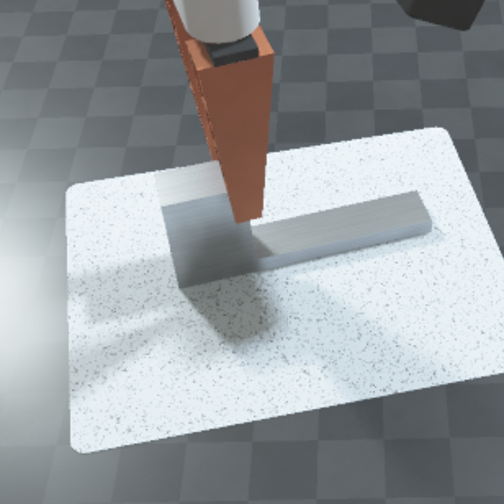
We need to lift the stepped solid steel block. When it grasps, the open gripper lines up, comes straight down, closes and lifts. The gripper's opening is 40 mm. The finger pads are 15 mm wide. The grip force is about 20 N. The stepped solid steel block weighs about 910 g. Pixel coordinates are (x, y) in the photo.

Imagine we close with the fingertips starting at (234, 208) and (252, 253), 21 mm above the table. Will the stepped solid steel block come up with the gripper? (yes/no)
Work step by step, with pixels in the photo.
Way in: clear.
The fingers overlap it by 45 mm from their tips.
Width at the pads: 28 mm
Once gripped, the pads press on it head-on.
Weight: about 910 g
Center of mass: (242, 225), 1 mm horizontally from the middle of where it's gripped
The pads can hold that.
Answer: yes
